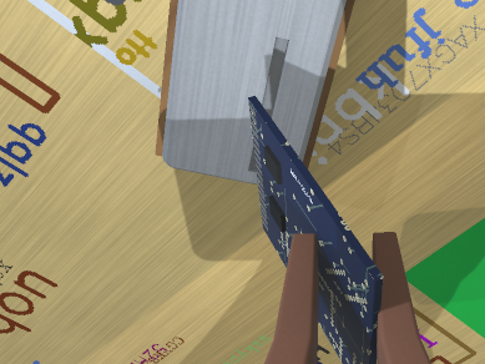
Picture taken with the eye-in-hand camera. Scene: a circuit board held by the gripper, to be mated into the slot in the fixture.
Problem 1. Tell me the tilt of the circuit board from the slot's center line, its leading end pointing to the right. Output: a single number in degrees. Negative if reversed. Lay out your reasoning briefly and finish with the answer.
Leading end at [259, 167]
50 mm back along its center line: [362, 330]
If it were straight, that would be at [234, 337]
The difference has a component of 128.0 px to the right
At about 5.65 px/mm, that's 128.0 / 5.65 = 22.7 mm
Its tail end leans asin(22.7 / 50) = 27° that way, so its leading end points to the left
Answer: -27

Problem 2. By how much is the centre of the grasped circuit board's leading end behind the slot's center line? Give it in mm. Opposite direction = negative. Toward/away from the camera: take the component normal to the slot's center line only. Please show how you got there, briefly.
Leading end at [259, 167], slot at [267, 110]
Gap along the axis ≈ 26.3 mm
Pushed straight in, it lands at [267, 107]
Its miss has a component of 2.4 px toward the viewer
Scale that way ≈ 3.36 px/mm
Offset = 2.4 / 3.36 = 0.7 mm
Answer: -0.7

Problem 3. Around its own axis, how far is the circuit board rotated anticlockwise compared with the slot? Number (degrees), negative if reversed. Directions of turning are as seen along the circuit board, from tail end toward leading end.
+16
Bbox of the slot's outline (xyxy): [248, 36, 289, 173]
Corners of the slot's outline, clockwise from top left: [276, 36], [289, 39], [259, 173], [248, 170]
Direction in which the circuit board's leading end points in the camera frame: [-0.45, -0.64, 0.62]
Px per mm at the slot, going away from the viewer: 3.4
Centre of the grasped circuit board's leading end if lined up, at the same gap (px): [258, 169]
